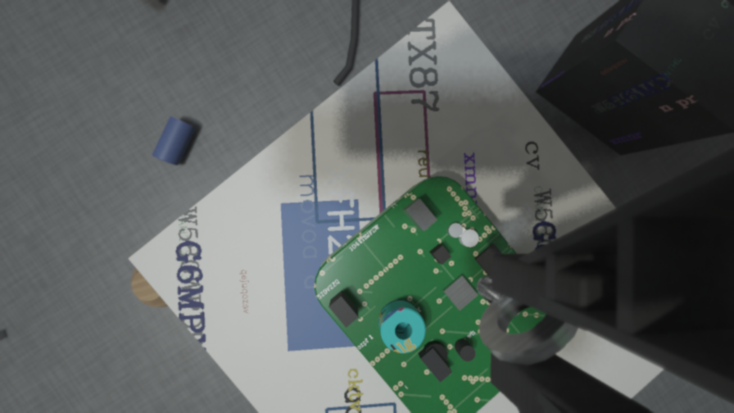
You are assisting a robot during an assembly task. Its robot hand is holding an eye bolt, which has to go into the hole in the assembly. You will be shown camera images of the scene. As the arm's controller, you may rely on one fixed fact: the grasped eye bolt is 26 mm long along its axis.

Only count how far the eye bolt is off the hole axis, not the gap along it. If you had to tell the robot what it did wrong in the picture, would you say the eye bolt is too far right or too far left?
I'd say it's too far right.

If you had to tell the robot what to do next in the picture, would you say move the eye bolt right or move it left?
I'd say move it left.

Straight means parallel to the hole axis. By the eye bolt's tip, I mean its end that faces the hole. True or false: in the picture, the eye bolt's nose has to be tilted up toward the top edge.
False

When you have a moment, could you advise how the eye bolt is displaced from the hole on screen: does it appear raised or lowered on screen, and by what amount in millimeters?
Raised, 19.0 mm
